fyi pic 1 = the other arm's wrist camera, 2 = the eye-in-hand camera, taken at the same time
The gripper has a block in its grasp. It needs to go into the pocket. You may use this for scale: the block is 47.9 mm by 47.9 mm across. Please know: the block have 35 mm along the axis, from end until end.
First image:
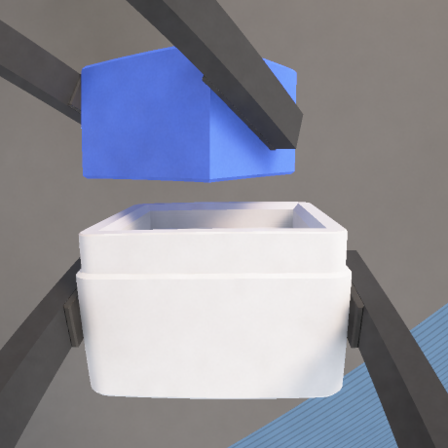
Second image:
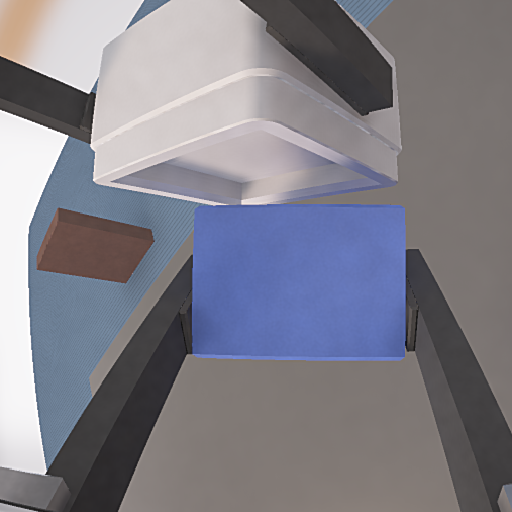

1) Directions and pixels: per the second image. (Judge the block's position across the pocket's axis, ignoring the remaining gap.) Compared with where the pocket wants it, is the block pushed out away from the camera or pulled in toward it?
Pushed out
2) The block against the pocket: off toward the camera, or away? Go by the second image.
away
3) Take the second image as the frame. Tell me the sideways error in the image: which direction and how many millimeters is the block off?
Right, 15.1 mm
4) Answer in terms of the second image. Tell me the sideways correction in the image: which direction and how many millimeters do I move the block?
Left, 15.1 mm
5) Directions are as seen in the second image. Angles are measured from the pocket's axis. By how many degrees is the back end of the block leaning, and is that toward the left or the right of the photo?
1.6°, toward the left.
